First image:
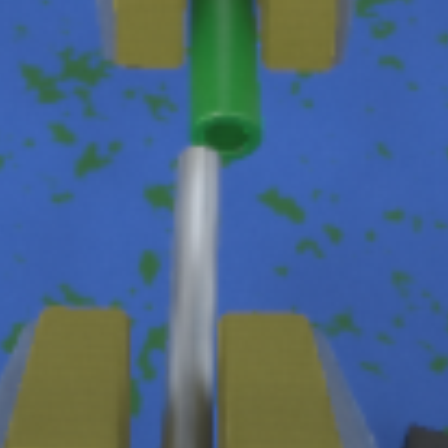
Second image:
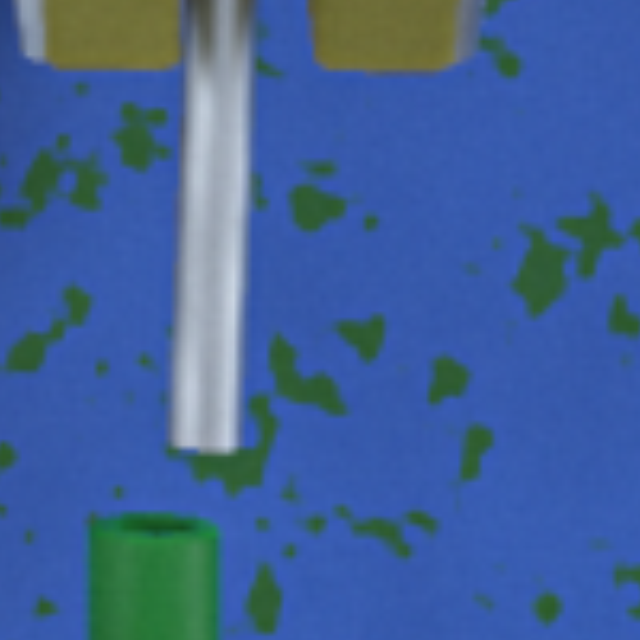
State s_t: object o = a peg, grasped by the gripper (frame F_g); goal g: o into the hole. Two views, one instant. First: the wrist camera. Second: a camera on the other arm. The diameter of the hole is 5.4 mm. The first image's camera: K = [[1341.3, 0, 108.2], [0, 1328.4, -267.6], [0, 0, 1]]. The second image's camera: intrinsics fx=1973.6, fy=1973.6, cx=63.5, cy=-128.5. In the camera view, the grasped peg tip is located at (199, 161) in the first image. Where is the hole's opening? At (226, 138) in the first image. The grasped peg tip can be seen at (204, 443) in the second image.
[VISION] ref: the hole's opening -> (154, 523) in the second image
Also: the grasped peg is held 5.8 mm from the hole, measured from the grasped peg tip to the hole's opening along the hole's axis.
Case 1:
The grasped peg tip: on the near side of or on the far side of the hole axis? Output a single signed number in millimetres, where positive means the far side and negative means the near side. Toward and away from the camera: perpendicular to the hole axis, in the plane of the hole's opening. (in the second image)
-2.6
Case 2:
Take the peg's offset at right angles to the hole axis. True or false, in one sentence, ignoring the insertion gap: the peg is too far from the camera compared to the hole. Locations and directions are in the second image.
False, it is not too far from the camera.
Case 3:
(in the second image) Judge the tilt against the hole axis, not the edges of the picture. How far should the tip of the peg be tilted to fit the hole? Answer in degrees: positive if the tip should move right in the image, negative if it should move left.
+2.6°
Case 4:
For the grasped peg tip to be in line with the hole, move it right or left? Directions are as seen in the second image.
Left
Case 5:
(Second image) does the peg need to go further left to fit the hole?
yes
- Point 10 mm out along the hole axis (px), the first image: (228, 206)
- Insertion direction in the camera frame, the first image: [0.05, -0.53, 0.85]
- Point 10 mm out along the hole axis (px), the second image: (154, 374)
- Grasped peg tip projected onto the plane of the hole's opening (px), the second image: (204, 532)
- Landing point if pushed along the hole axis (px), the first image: (198, 123)
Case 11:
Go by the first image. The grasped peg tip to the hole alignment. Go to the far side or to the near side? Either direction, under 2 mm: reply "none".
Far side
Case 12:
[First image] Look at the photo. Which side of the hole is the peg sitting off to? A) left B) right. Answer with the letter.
A
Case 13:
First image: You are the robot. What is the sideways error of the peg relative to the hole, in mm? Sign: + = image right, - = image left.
-3.3 mm
